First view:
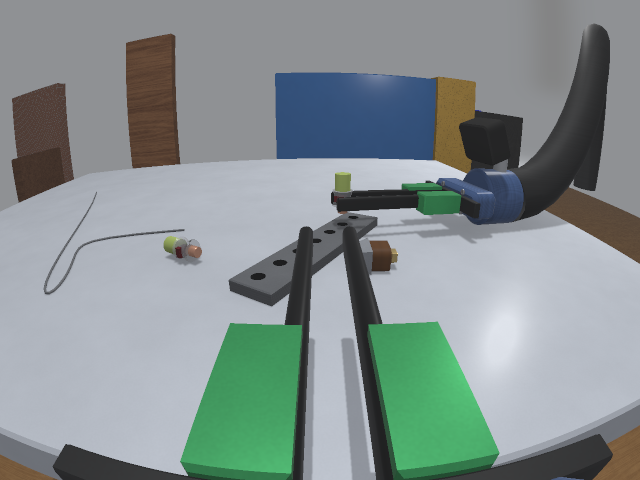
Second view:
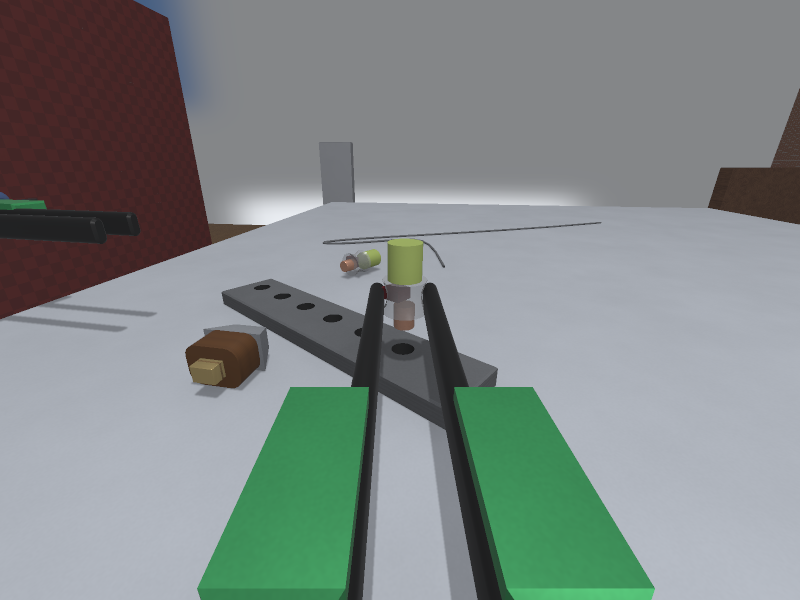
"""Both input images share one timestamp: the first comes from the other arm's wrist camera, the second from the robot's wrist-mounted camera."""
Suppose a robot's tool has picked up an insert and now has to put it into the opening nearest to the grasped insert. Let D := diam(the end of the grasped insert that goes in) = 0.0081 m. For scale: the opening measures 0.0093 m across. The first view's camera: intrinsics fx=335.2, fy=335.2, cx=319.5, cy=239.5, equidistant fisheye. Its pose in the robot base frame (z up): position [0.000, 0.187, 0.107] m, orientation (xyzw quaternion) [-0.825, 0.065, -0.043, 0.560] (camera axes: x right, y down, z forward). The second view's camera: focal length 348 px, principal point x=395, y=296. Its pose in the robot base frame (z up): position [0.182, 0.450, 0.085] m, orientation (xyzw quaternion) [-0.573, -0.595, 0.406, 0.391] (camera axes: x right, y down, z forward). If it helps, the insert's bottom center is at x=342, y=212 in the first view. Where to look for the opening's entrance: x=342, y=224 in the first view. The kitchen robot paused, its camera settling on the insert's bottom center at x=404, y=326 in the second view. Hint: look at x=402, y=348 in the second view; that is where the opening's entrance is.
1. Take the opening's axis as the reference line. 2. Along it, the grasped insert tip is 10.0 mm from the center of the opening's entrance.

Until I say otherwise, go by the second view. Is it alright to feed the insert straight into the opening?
Yes. It's lined up and straight, so slide it straight in.
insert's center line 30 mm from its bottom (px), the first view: x=342, y=177
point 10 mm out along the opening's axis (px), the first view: x=342, y=212
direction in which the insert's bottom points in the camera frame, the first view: [0.01, 0.93, 0.36]
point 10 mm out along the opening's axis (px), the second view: x=403, y=326
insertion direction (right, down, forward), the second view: [0.00, 0.93, 0.37]
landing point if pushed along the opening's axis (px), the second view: x=403, y=348
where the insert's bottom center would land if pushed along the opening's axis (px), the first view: x=342, y=223
